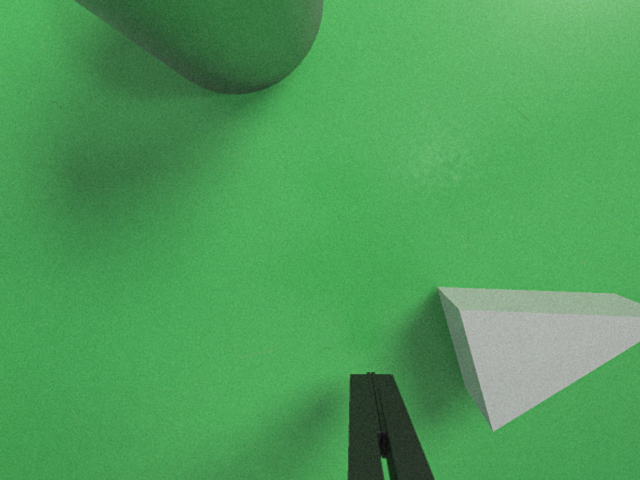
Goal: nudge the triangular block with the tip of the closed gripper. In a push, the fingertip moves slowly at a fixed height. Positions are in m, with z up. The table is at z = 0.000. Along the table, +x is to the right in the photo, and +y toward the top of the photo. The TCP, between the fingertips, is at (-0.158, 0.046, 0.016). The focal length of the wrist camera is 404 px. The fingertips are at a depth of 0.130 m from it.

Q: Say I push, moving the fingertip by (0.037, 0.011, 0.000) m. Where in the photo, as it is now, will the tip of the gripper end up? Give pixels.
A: (490, 351)

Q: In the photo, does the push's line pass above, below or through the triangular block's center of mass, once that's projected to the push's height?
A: Through it

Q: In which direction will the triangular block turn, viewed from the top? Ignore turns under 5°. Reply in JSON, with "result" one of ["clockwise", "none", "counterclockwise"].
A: {"result": "none"}
